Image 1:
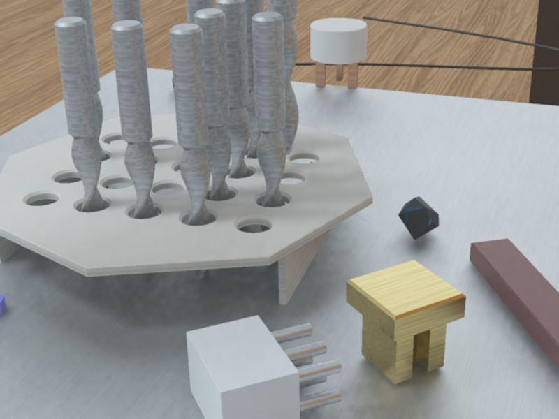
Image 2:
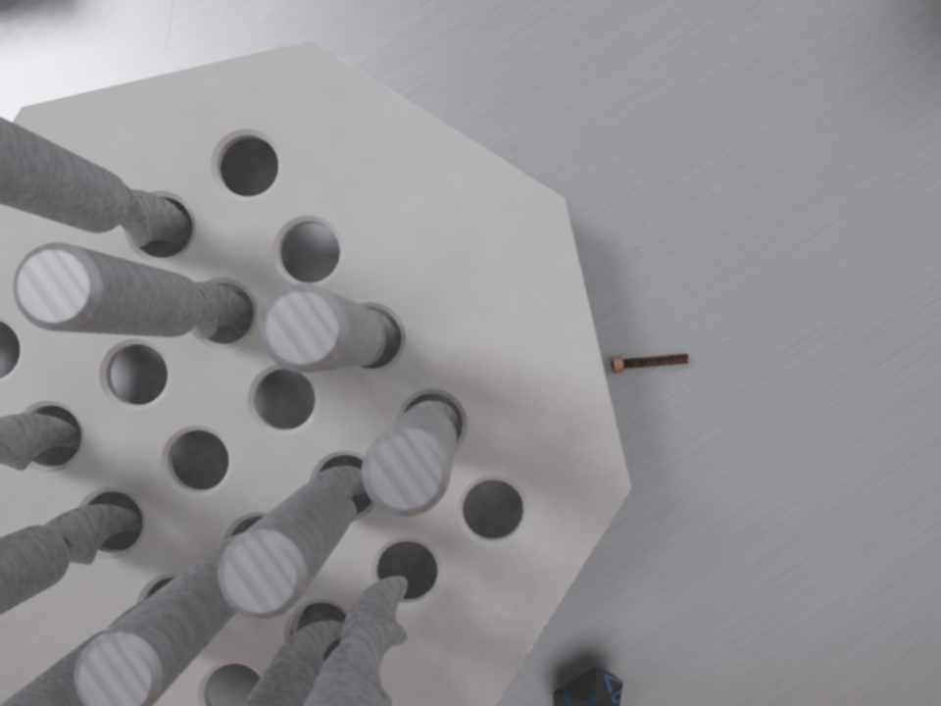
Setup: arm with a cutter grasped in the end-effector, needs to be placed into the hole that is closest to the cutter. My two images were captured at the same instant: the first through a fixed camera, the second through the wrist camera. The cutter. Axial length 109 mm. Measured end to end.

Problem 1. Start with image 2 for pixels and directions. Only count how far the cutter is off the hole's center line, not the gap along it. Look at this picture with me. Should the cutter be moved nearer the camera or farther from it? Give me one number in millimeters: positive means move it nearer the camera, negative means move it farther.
+3 mm

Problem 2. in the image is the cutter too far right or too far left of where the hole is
too far left

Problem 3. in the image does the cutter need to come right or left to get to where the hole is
right

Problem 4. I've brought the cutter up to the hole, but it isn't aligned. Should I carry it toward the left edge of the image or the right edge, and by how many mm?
The right edge, 3 mm
